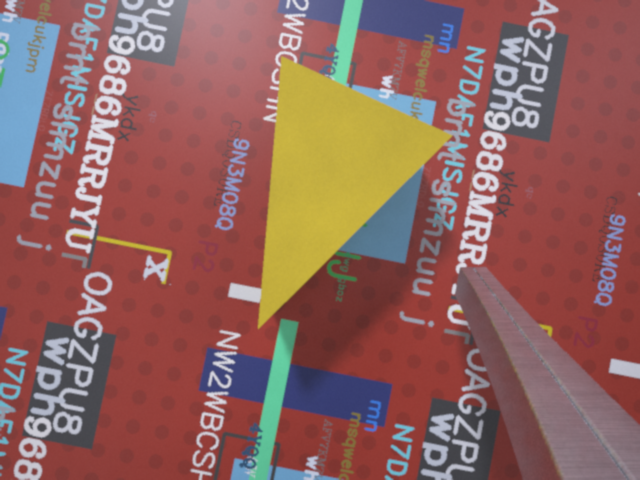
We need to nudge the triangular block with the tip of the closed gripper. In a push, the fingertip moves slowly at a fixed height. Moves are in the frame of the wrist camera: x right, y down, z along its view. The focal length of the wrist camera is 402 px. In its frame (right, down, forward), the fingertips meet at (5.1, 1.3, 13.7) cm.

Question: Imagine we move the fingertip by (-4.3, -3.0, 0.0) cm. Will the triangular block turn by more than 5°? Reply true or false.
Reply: false

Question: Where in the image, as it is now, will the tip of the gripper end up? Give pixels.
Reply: (343, 191)
